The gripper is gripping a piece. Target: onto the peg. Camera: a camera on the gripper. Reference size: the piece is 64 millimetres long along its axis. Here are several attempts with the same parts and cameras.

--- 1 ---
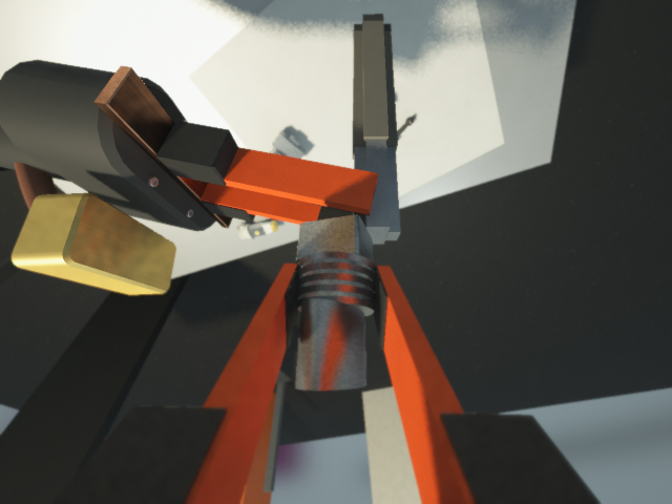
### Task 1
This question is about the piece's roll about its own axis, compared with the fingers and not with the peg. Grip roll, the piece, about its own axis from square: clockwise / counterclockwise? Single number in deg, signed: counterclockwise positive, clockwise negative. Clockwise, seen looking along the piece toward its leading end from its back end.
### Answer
20

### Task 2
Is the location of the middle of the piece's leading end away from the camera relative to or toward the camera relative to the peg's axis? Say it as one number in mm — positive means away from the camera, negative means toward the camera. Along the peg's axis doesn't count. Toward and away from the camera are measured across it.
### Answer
-15.3

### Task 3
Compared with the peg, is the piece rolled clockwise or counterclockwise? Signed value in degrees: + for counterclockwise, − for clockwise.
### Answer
18

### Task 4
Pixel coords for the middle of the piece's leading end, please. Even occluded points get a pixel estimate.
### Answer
(337, 232)

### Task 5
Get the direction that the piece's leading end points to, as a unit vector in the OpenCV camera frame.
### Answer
[0.02, -0.91, 0.41]

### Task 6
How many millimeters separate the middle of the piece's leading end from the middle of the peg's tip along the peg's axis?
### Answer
4.4 mm

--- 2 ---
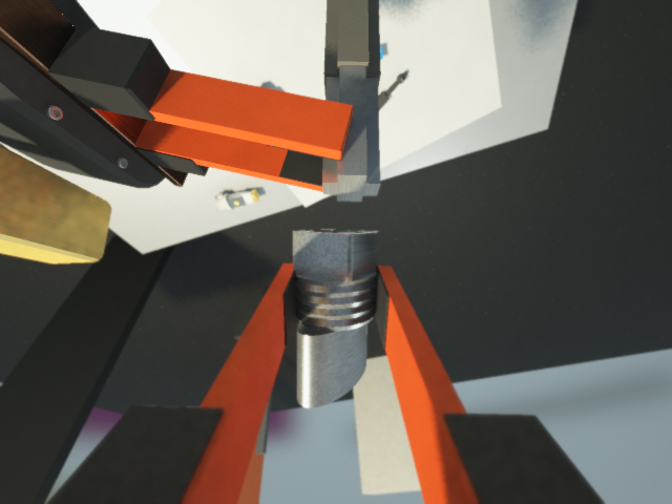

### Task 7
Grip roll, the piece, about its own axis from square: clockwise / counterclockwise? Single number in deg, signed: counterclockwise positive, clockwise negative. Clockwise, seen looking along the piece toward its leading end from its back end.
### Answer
30

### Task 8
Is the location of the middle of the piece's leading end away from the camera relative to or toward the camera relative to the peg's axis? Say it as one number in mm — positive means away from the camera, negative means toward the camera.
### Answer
5.1

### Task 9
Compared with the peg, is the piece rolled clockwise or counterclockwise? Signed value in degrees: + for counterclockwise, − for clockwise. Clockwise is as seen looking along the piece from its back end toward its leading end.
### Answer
30

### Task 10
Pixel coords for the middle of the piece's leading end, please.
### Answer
(337, 231)

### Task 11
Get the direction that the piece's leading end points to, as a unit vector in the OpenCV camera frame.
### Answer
[0.01, -1.00, -0.09]

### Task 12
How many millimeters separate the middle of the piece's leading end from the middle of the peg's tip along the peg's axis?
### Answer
16.6 mm

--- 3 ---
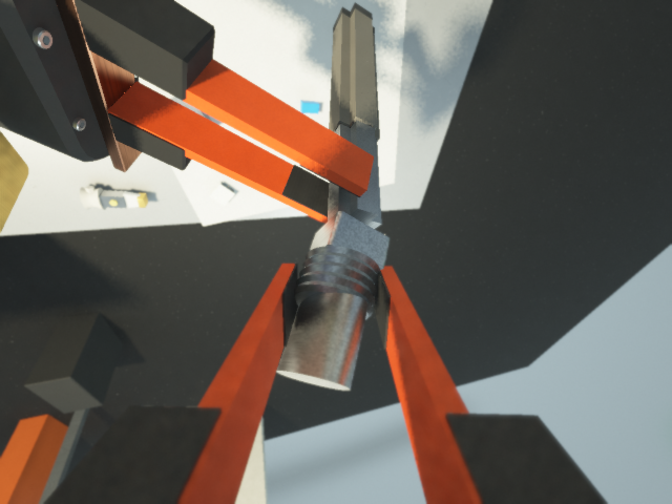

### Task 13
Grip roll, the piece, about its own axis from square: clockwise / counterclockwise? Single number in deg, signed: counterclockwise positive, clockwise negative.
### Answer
-28

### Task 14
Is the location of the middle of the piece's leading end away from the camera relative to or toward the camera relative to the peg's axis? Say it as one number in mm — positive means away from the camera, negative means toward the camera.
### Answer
2.7

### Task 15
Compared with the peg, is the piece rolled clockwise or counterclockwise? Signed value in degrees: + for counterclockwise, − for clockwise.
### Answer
0

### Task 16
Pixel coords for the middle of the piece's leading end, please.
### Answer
(351, 236)

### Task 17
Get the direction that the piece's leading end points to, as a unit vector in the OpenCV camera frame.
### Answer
[0.26, -0.83, 0.50]

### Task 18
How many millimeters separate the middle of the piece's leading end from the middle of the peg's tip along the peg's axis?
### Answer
5.7 mm

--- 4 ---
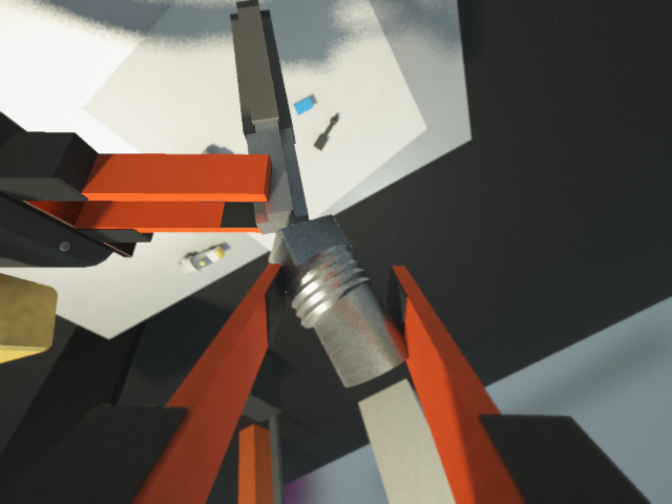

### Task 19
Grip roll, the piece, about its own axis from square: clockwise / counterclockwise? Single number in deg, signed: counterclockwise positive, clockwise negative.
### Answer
-22

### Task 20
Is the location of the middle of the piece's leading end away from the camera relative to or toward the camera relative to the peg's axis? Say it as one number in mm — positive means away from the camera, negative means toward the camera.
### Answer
1.4

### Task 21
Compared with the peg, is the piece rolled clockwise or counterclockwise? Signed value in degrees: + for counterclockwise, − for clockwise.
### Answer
-21

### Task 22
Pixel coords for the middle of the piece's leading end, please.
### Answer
(299, 238)

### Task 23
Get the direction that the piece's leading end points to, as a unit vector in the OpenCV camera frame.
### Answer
[-0.50, -0.80, 0.32]

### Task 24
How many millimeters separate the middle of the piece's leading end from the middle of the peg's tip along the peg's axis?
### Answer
7.1 mm

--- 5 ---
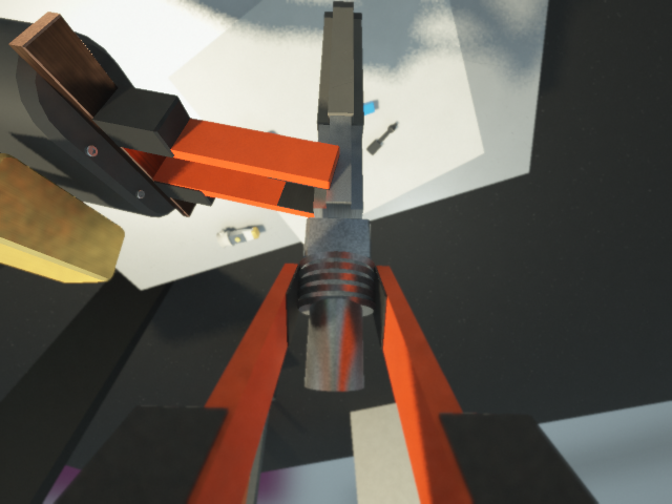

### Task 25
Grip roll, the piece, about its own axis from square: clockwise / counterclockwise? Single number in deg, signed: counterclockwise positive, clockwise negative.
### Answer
0

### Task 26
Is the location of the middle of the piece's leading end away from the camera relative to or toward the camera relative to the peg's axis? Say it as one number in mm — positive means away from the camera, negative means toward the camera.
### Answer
0.0

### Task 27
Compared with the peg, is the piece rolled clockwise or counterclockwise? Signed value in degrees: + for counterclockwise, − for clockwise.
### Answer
0

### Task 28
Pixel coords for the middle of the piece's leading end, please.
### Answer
(337, 232)

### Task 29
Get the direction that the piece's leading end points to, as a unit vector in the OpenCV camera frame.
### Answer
[0.02, -0.91, 0.41]

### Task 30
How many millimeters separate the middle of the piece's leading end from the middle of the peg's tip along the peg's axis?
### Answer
9.3 mm
